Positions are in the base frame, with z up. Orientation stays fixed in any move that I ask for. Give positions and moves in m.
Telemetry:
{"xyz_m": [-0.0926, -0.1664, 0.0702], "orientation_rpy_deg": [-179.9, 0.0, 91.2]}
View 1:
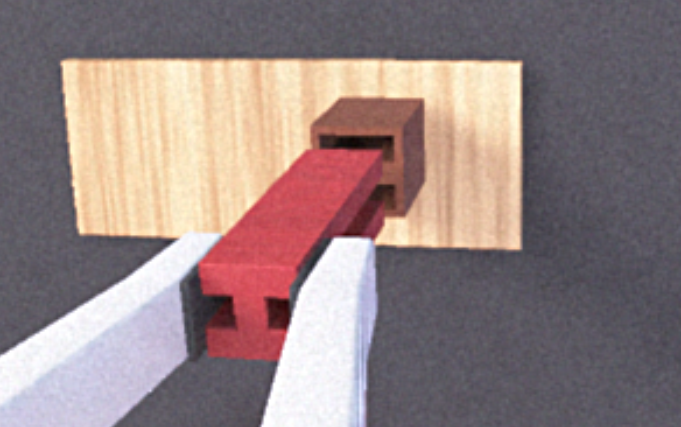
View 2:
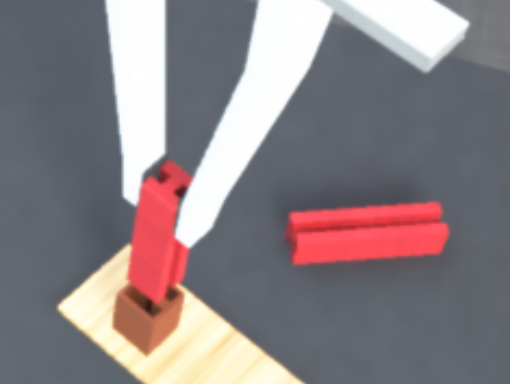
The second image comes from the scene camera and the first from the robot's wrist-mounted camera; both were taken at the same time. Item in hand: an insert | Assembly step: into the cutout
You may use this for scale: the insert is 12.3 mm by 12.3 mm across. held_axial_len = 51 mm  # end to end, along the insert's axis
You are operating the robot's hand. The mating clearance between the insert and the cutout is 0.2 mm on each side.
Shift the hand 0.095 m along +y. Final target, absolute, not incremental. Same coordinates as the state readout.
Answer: [-0.0926, -0.0714, 0.0702]
